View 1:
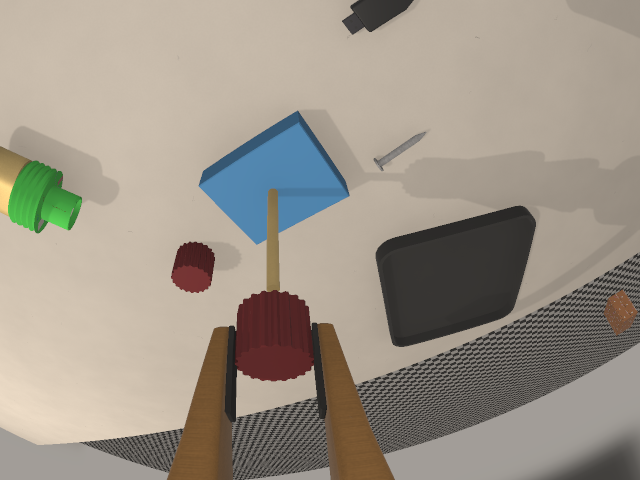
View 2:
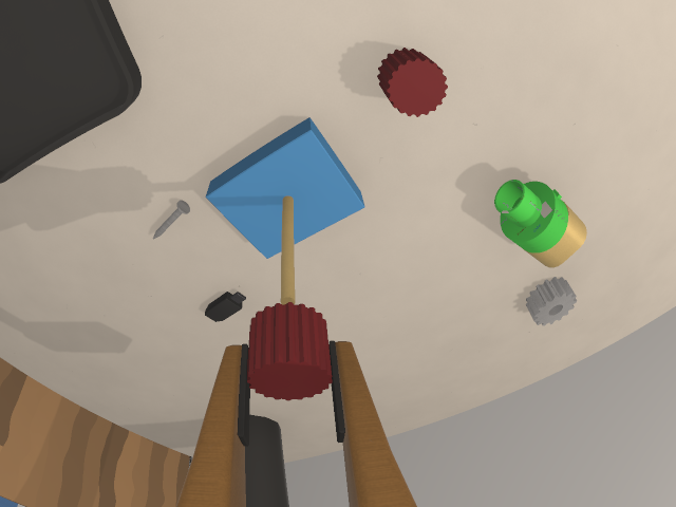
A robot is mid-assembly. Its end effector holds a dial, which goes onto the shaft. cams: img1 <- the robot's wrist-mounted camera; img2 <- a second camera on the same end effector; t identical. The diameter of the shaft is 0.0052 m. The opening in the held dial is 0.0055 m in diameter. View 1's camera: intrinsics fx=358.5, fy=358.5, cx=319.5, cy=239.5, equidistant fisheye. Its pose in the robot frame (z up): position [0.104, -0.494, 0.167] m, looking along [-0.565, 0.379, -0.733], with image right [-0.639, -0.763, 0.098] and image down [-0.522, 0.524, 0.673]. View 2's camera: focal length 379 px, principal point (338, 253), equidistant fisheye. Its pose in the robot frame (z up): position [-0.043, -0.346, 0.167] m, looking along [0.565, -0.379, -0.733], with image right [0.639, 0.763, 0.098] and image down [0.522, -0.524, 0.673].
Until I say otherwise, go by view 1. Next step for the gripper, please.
It's lined up and straight, so guide it straight on.
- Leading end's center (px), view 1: (273, 312)
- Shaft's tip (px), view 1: (273, 289)
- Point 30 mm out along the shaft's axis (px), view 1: (274, 358)
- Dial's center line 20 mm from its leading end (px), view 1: (274, 361)
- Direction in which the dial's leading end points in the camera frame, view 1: [-0.10, -0.67, 0.73]
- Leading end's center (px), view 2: (288, 326)
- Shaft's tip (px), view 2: (287, 302)
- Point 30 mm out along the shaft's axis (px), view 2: (289, 376)
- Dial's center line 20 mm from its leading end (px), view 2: (289, 379)
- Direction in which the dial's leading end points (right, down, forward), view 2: [-0.10, -0.67, 0.73]
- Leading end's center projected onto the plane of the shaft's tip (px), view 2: (288, 301)
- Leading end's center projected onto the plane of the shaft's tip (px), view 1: (273, 289)
